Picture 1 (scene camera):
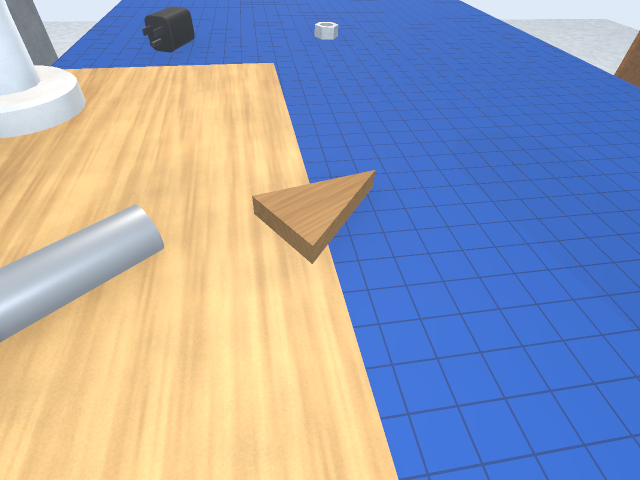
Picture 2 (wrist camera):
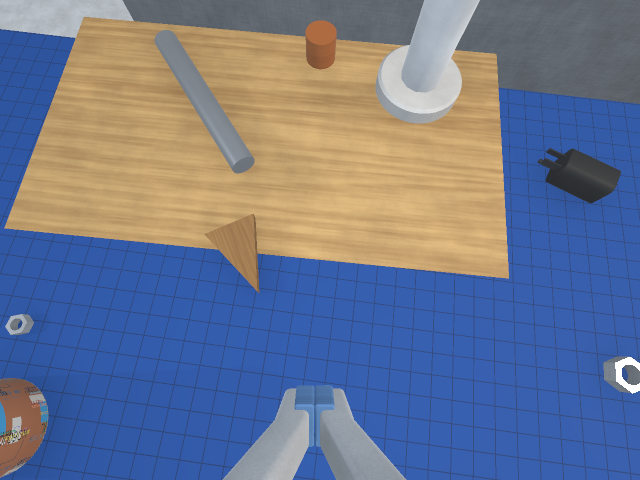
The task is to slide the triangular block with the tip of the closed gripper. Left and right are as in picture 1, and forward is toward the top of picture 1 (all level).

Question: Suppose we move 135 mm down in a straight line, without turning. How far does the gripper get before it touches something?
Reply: All the way
